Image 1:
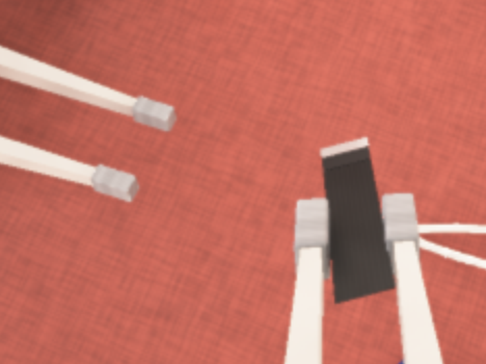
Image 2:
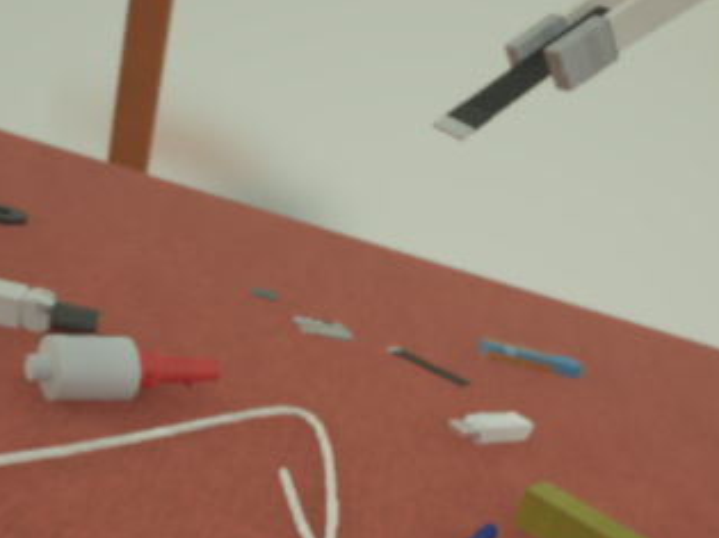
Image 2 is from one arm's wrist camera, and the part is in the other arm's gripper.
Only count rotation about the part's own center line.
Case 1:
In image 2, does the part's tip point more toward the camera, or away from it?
Toward
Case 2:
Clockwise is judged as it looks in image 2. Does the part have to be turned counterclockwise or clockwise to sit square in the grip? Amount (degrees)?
Counterclockwise, 11°
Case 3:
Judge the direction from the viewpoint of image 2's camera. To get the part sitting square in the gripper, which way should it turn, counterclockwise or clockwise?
Counterclockwise
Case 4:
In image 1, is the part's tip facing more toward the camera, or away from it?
Away
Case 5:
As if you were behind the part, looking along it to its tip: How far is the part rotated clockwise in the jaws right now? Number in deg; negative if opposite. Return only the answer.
-11
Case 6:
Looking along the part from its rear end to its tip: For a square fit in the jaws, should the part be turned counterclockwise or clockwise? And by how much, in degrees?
Clockwise, 11°
